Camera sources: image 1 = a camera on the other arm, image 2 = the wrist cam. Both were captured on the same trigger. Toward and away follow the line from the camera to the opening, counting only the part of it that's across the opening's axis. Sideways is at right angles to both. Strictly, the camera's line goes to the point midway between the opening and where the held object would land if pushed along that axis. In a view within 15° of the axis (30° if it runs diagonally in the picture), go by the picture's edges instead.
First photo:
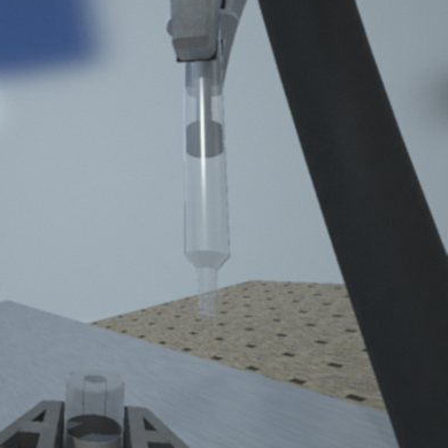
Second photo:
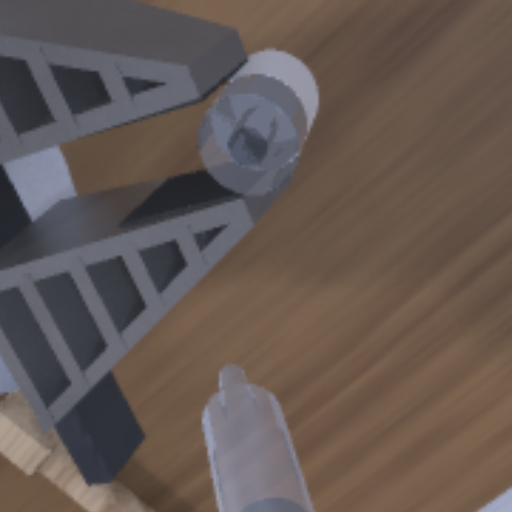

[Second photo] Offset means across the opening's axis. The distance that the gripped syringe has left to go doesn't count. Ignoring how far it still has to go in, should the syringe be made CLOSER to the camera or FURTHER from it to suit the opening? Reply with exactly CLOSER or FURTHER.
CLOSER
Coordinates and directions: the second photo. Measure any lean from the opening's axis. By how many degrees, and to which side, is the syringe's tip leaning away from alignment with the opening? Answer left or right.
13 degrees, left
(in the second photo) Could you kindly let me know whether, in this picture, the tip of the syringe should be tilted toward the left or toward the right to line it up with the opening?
The tip should be tilted toward the right.
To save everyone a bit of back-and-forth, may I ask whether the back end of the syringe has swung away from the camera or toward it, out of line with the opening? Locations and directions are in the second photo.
Toward
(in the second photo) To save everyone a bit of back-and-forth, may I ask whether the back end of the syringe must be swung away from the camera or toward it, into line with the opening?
Away
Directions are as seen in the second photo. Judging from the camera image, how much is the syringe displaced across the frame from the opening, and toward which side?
9.4 mm toward the right
